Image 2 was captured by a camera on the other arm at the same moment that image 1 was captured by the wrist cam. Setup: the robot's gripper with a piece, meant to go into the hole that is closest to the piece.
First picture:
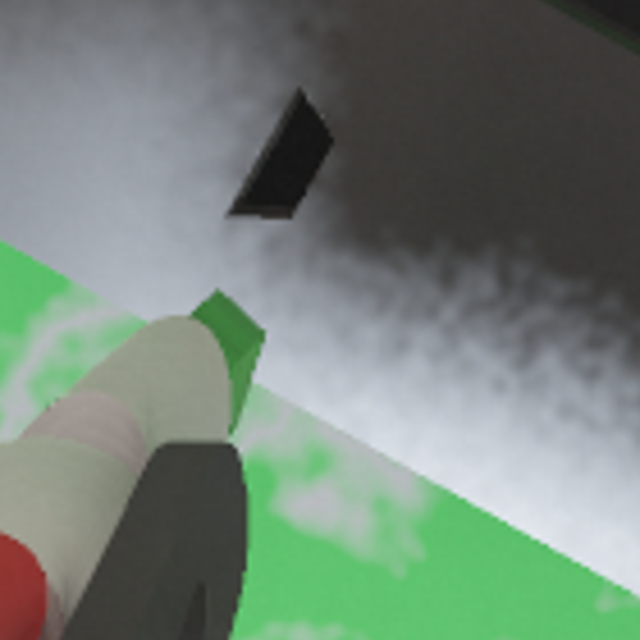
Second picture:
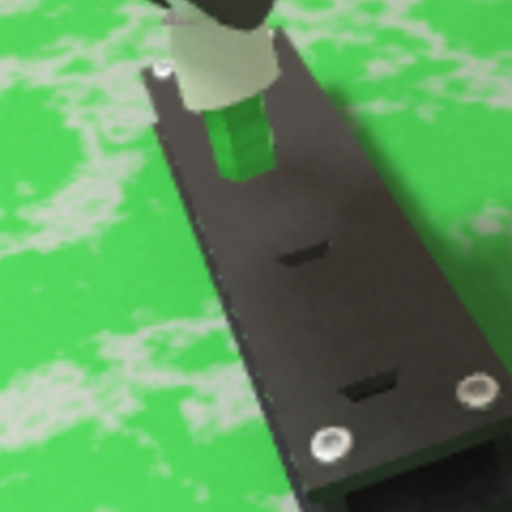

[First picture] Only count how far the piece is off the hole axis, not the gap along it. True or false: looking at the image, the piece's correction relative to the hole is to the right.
False
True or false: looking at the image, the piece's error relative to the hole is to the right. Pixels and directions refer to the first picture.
True
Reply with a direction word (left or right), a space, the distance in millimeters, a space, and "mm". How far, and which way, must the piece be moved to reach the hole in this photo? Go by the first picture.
left 3 mm
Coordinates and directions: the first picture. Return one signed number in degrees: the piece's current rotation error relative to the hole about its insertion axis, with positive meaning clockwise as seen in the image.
-12.0
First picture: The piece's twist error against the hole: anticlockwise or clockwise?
The twist error is anticlockwise.
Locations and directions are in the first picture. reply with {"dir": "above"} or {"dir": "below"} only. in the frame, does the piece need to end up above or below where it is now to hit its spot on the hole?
{"dir": "above"}
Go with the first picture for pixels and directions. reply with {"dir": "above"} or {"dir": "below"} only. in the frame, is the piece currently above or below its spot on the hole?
{"dir": "below"}
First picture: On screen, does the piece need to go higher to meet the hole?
Yes
